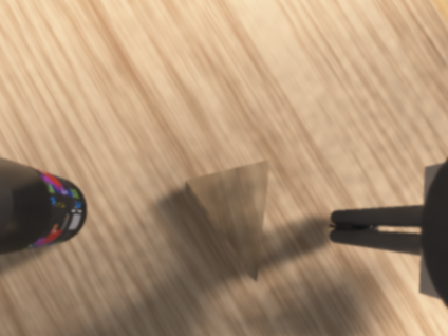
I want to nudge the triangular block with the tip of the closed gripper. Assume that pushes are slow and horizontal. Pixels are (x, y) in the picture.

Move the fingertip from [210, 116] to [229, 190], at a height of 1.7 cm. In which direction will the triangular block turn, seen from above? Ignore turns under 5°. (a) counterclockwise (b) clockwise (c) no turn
c
